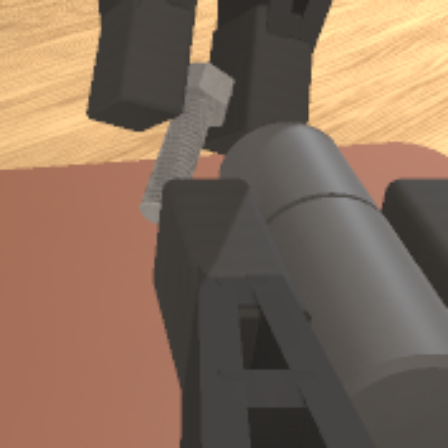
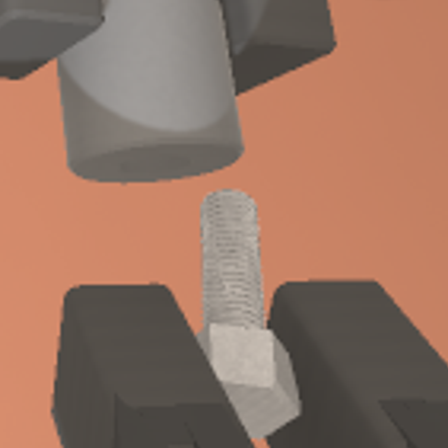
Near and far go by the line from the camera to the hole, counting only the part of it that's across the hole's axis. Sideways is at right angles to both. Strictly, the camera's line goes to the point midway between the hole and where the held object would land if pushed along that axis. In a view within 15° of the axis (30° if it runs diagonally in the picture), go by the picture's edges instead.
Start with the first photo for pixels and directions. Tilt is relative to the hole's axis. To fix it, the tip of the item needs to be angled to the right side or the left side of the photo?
It needs to be angled to the right side.
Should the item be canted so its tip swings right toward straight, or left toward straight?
Right
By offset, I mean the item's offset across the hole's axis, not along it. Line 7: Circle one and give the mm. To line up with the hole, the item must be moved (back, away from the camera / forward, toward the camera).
Forward, toward the camera, 1.5 mm
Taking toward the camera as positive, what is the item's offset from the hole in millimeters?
-1.5 mm
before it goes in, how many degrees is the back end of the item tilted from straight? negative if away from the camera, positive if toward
+12°
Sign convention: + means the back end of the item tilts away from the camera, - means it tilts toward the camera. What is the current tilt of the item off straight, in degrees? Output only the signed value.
-12
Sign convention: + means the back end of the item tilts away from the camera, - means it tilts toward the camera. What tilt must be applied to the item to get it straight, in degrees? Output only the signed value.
+12
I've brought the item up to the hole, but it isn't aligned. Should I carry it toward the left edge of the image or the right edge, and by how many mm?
The right edge, 14.9 mm
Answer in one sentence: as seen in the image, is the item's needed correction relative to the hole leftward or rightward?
Its needed correction is rightward.
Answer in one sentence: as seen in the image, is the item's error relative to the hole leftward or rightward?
Its error is leftward.
